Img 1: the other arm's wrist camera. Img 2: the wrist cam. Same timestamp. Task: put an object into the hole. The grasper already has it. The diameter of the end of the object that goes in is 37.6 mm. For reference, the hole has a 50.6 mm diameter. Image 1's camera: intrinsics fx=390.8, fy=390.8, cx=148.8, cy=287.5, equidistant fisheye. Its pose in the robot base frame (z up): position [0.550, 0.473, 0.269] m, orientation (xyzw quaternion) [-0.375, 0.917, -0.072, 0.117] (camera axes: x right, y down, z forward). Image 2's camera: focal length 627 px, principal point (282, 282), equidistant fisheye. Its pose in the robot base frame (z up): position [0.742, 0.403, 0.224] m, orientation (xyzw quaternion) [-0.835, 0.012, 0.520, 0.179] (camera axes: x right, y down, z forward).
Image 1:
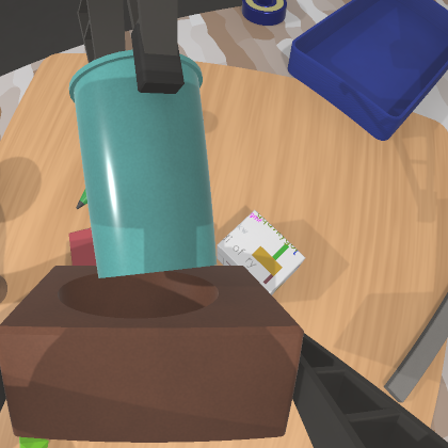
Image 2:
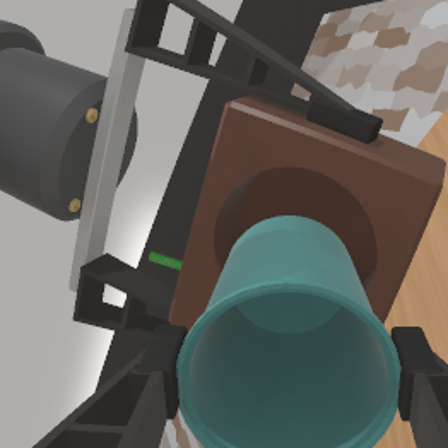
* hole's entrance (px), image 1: (138, 289)
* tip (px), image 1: (157, 271)
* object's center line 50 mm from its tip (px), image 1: (140, 121)
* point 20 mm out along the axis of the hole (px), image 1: (137, 225)
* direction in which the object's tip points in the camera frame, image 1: [0.11, 0.99, 0.05]
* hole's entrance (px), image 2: (292, 250)
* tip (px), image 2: (289, 277)
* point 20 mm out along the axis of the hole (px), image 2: (273, 274)
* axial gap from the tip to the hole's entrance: 0.5 cm
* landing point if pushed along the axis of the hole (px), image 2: (293, 271)
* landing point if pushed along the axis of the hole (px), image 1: (157, 287)

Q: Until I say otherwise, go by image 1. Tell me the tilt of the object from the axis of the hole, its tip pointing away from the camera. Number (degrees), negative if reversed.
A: -14.2

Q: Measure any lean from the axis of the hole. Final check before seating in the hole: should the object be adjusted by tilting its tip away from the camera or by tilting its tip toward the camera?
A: It should be adjusted by tilting its tip 14.2° away from the camera.

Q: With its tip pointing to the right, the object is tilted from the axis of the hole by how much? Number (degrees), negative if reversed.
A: 6.4

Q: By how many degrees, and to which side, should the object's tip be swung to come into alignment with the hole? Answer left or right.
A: 6.4 degrees, left

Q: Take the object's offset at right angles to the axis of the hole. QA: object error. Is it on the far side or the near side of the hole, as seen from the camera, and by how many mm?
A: Far side, 2 mm

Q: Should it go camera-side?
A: Yes.

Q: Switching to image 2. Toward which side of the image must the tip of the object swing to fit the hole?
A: Right

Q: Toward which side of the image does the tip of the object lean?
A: Left
